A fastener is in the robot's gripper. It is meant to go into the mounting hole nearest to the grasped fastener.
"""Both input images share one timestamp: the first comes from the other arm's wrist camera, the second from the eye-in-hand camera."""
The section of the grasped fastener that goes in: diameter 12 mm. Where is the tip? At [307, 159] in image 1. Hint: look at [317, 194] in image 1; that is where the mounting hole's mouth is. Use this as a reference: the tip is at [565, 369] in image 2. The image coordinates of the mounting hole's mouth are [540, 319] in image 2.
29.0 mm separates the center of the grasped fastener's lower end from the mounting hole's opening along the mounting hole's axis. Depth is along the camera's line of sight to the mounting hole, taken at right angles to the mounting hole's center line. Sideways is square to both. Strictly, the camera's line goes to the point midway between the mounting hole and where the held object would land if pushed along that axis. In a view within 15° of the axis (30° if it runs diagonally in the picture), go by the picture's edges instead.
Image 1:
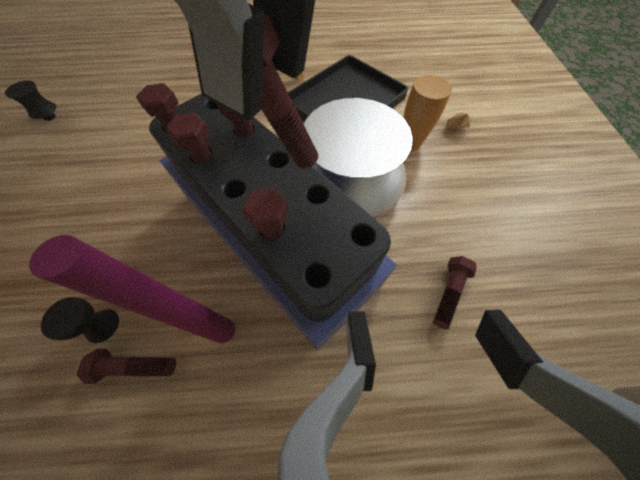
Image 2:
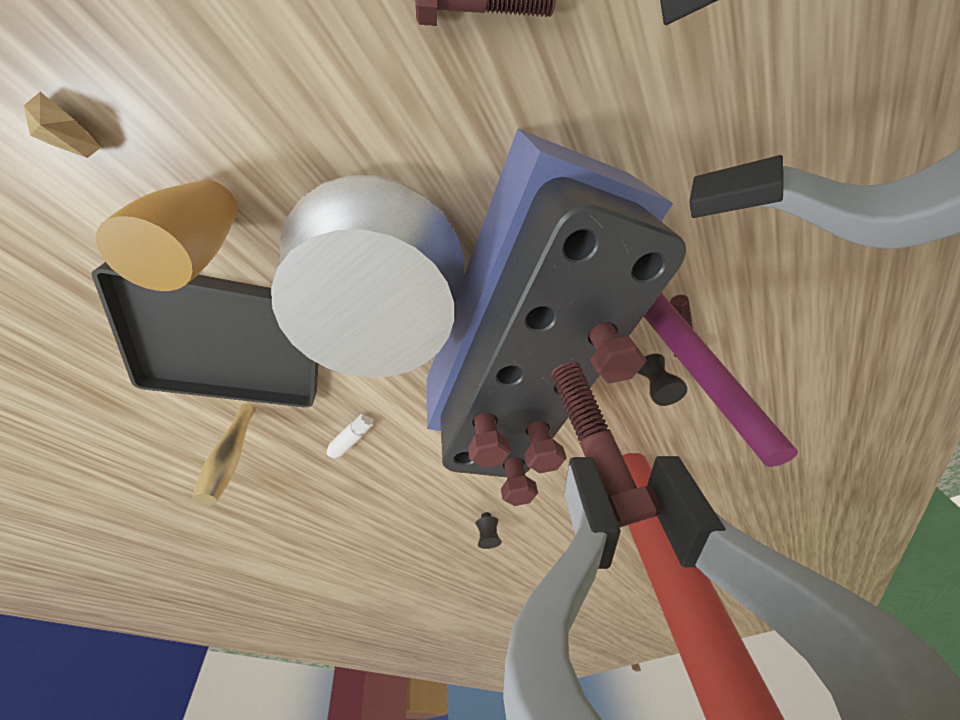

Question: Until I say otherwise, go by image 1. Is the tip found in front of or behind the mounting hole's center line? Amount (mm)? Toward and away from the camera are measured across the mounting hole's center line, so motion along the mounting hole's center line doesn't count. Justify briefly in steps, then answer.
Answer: Image 1: tip at [307, 159], mounting hole at [317, 194]
Image 2: tip at [565, 369], mounting hole at [540, 319]
Let g be the gap along the axis, d the offset away from image 1's camera, and s the offset to the right in image 1
s ≈ -4.5 mm
In image 1 it looks 16.2 mm out along the axis: 0.59 g + 0.81 d + 0.02 s = 16.2
In image 2 it looks 1.5 mm across the axis (right is positive): -0.99 d - 0.1 s = 1.5
Solving: g = 29.1 mm, d = -1.1 mm
Answer: 1.1 mm in front
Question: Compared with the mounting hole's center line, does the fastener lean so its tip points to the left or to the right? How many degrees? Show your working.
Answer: Tip at [307, 159]
30 mm back along its center line: [277, 105]
If it were straight, that would be at [304, 101]
The difference has a component of 27.6 px to the left
At about 2.68 px/mm, that's 27.6 / 2.68 = 10.3 mm
Its rear end leans asin(10.3 / 30) = 20° that way, so its tip points to the right
Answer: 20 degrees right
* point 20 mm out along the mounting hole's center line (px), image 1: [317, 170]
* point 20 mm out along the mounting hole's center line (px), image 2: [552, 348]
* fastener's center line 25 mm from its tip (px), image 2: [591, 429]
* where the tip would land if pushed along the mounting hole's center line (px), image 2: [546, 325]
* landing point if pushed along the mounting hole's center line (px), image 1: [309, 195]
